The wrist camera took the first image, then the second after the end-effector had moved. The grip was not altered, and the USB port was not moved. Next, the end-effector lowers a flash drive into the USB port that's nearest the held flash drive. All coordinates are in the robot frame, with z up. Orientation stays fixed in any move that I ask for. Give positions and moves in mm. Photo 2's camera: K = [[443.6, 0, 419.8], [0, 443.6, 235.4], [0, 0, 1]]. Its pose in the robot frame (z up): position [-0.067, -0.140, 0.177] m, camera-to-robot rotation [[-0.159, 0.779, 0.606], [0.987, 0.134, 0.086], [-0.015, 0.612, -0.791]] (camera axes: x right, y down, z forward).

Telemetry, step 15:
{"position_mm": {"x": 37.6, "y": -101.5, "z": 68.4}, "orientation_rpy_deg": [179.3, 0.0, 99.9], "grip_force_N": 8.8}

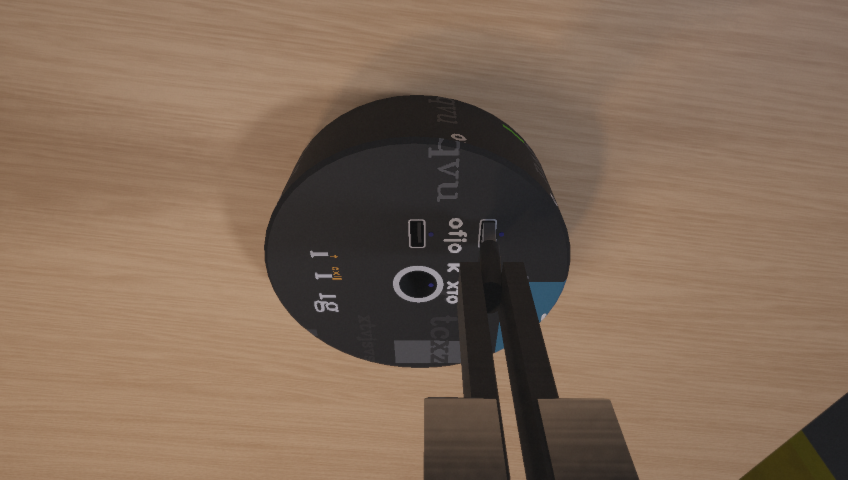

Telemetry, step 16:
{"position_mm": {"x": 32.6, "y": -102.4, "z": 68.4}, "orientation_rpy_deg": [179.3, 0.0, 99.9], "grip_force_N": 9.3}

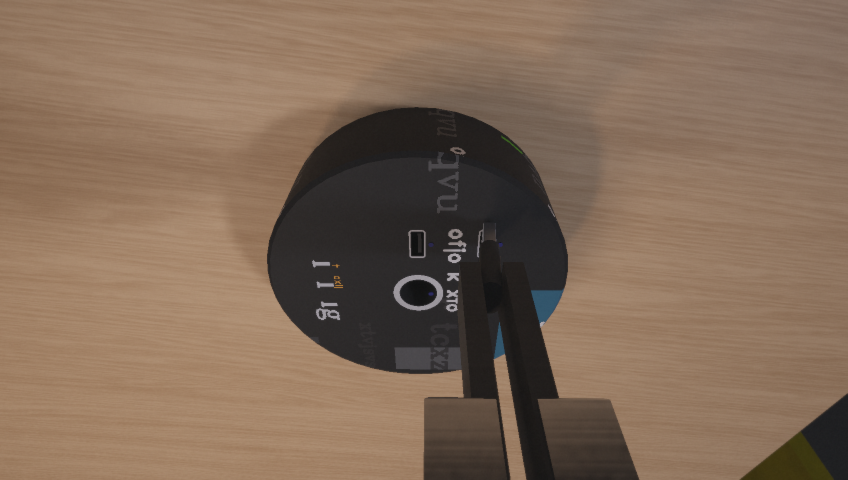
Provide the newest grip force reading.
9.3 N

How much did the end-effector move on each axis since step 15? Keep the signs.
{"x": -5.0, "y": -0.9, "z": 0.0}

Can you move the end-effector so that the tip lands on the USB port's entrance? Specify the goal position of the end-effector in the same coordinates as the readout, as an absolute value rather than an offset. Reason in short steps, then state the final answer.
Now at {"x": 32.6, "y": -102.4, "z": 68.4}
Move by {"x": 5.6, "y": 0.8, "z": -1.3}
x: 32.6 + 5.6 = 38.2
y: -102.4 + 0.8 = -101.6
z: 68.4 - 1.3 = 67.1
=> {"x": 38.2, "y": -101.6, "z": 67.1}
